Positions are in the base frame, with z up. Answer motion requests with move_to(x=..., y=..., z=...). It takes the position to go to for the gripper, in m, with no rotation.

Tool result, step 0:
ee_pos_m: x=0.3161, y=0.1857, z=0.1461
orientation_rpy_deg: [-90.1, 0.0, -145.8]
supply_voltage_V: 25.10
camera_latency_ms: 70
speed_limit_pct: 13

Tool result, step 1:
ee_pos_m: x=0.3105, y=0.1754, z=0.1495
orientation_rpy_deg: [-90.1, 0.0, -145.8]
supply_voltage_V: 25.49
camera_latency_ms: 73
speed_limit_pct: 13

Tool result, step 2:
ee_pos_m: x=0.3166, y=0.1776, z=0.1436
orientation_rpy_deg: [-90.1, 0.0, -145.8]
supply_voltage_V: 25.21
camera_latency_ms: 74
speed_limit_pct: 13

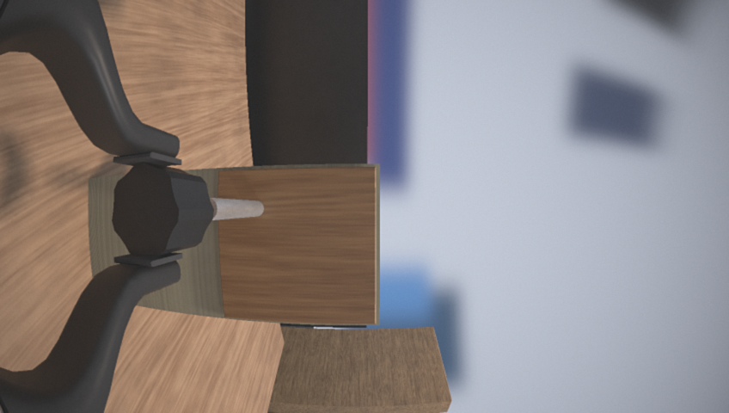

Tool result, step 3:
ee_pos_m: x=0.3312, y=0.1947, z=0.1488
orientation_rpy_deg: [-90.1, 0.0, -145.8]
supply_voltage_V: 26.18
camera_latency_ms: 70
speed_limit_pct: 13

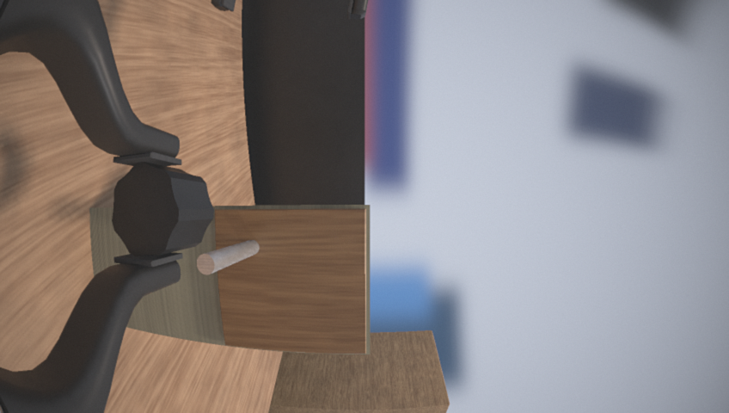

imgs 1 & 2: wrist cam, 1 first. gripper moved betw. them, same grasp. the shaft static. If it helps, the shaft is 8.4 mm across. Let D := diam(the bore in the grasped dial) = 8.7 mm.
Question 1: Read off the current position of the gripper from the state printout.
x=0.3312, y=0.1947, z=0.1488
